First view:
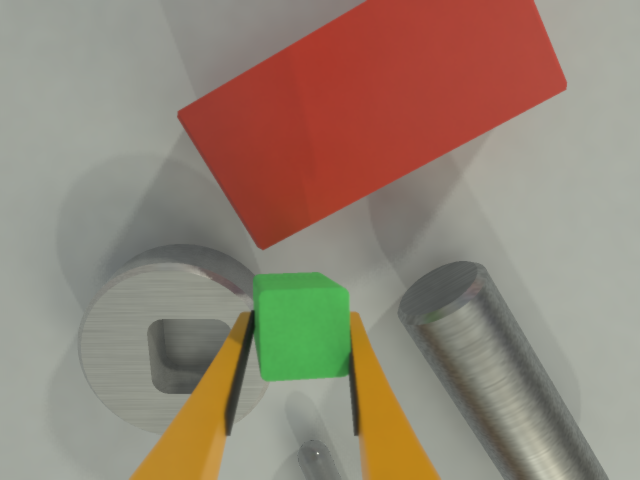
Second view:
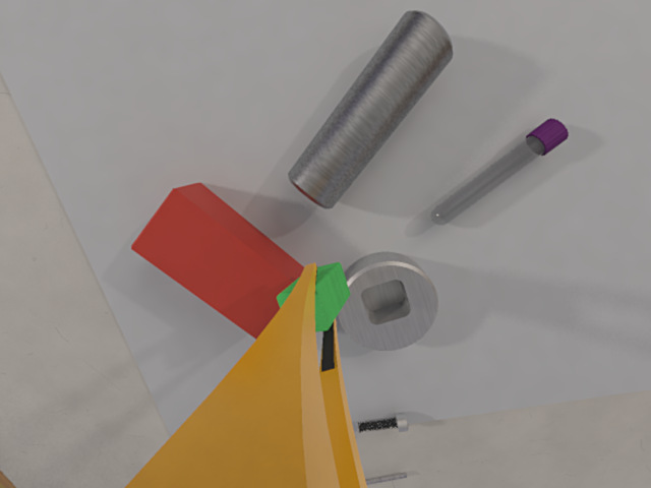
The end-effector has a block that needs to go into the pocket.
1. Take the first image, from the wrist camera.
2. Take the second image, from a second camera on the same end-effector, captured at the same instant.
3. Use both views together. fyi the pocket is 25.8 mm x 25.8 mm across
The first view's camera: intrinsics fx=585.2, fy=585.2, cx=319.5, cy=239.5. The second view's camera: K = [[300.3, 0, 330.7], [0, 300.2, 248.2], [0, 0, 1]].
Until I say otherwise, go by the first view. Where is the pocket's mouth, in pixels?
(191, 357)

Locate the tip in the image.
(289, 308)

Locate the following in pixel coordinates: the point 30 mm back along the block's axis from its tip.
(302, 329)

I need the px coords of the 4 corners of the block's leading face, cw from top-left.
(252, 274), (323, 271), (325, 341), (254, 345)

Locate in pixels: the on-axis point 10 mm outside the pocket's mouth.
(184, 374)

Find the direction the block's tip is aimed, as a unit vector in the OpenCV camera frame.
[-0.15, -0.04, 0.99]

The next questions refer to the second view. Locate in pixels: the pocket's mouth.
(386, 302)

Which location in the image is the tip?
(329, 282)

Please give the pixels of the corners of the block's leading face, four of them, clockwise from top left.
(307, 269), (340, 261), (351, 295), (318, 302)

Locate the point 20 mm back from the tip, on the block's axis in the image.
(315, 297)

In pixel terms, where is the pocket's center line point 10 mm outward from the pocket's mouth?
(389, 311)

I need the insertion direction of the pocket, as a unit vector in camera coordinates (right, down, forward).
[0.00, -0.31, 0.95]

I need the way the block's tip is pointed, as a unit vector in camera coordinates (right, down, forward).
[0.31, -0.25, 0.92]

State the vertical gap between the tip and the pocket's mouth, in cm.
1.8 cm

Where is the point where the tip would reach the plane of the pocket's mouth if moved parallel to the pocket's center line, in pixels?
(329, 269)

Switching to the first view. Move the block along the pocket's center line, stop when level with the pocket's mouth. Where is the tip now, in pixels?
(292, 282)

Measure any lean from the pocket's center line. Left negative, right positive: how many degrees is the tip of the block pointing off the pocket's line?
-3°

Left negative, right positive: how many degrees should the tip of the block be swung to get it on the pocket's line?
3°

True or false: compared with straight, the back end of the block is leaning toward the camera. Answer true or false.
true

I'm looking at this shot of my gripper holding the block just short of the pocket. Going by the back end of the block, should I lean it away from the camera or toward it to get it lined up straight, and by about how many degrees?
Away from the camera, 18°

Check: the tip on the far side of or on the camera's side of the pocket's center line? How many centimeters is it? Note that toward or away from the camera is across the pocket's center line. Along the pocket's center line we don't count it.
camera's side, 3.3 cm

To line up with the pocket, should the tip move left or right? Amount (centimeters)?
left, 2.3 cm

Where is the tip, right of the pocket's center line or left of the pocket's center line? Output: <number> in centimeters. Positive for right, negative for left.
2.3

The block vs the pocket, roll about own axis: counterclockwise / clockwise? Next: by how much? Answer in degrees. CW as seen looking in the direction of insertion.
0 deg
